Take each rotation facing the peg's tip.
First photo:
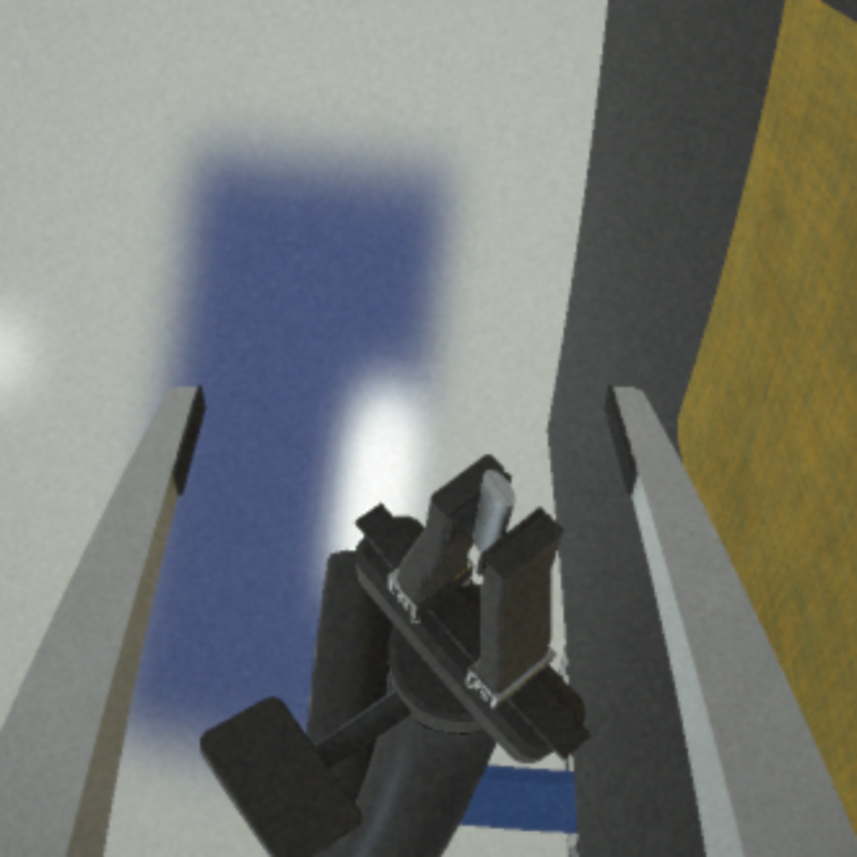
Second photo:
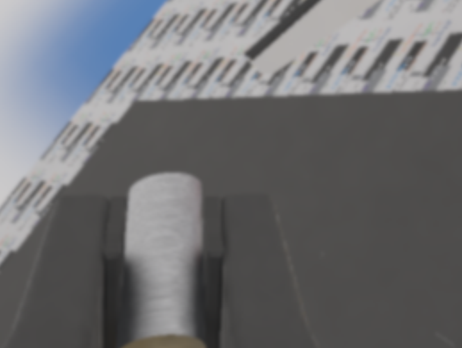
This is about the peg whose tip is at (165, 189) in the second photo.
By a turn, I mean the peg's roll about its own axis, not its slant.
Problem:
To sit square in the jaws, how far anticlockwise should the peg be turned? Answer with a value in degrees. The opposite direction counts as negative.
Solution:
7
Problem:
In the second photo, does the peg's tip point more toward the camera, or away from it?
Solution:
away
